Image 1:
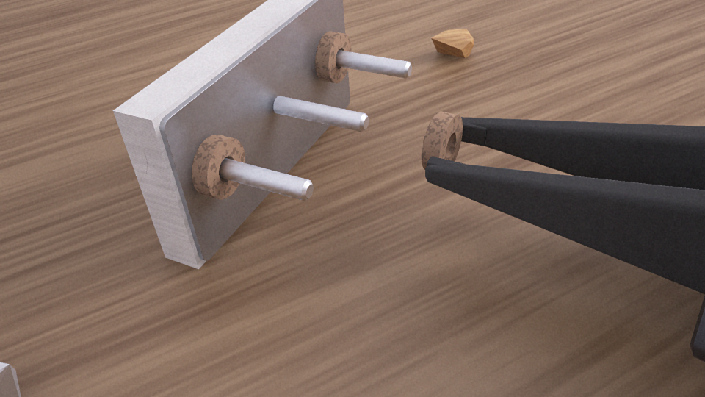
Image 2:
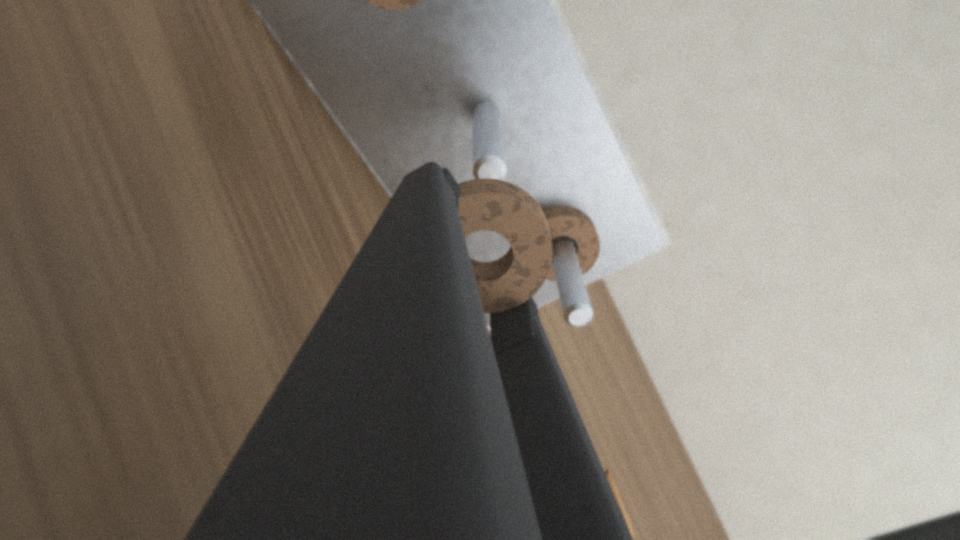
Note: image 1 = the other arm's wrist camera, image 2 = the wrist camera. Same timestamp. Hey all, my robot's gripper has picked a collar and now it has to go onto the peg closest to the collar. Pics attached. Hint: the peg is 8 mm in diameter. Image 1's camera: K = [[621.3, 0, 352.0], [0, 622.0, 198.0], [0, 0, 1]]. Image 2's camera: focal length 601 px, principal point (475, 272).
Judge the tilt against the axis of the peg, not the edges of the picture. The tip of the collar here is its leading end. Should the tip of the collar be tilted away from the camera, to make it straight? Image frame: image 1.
No

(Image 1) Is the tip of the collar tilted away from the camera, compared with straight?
Yes

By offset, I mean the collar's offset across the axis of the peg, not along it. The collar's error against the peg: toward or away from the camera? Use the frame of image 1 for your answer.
Away

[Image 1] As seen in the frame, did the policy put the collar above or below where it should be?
Below

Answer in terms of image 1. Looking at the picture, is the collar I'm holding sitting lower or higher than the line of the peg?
lower

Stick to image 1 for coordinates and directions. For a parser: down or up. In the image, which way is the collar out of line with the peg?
down

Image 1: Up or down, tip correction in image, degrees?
Down 1.9°
